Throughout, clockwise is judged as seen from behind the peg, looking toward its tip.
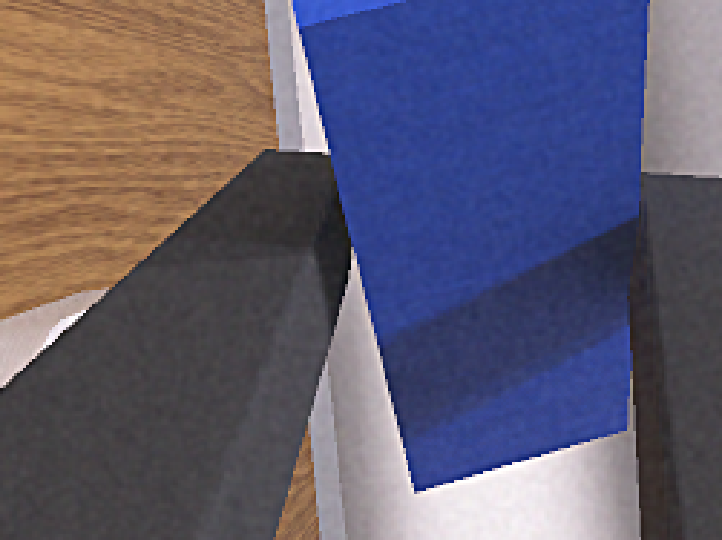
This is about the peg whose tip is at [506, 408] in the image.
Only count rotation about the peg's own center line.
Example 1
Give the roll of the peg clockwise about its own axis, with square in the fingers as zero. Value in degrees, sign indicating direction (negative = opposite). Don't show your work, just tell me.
-20
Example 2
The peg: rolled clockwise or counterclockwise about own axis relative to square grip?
counterclockwise
